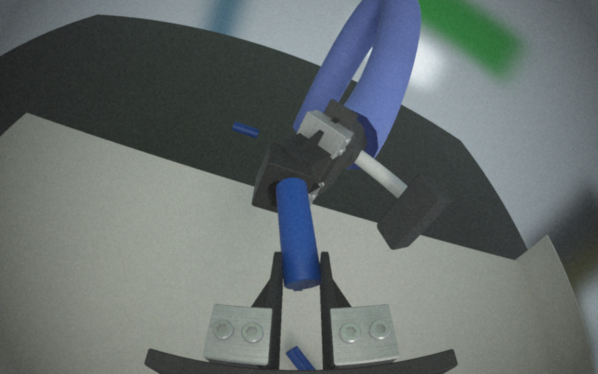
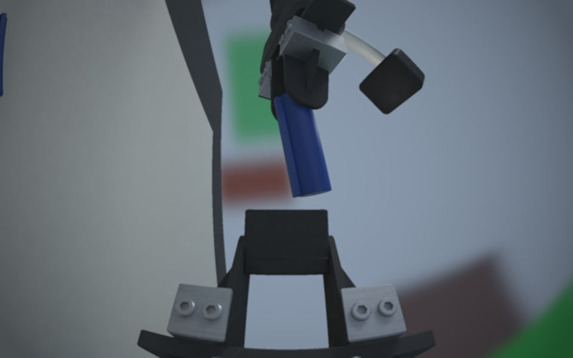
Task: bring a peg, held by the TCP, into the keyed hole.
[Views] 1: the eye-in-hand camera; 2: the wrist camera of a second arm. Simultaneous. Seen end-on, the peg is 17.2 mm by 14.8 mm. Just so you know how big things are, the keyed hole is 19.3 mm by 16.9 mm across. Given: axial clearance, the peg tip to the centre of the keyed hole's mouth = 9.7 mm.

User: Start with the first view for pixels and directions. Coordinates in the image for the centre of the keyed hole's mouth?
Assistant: (281, 192)
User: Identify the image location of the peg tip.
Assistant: (291, 187)
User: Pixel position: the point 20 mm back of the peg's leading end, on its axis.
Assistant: (295, 223)
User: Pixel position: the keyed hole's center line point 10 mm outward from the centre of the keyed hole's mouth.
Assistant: (281, 205)
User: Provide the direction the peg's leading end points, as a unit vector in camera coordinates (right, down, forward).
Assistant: [-0.11, -0.78, 0.61]
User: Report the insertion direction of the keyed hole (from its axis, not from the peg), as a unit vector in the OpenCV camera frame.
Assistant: [-0.03, -0.61, 0.79]
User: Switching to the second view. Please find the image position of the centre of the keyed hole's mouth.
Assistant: (286, 216)
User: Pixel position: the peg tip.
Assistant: (315, 193)
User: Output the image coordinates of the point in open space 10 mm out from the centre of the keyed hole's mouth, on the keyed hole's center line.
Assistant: (286, 193)
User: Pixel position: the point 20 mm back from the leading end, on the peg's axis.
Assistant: (305, 150)
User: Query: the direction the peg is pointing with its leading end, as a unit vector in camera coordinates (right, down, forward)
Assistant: [0.19, 0.97, -0.17]
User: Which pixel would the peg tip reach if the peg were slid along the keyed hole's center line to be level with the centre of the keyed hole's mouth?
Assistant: (316, 215)
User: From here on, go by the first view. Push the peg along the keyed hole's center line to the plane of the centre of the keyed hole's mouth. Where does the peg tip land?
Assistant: (291, 175)
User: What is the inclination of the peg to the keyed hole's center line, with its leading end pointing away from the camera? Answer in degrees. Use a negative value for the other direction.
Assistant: -14
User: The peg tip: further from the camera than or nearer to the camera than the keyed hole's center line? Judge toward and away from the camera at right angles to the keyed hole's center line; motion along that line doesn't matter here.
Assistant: nearer
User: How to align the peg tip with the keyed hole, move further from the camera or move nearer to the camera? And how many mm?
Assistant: further, 12 mm
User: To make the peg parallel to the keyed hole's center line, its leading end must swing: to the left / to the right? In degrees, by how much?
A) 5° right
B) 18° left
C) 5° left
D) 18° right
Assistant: A
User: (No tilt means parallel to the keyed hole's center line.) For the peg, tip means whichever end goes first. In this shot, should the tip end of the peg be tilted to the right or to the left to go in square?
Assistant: It should be tilted to the right.
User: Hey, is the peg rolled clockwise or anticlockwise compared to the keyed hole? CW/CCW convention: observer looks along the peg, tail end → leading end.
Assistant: anticlockwise
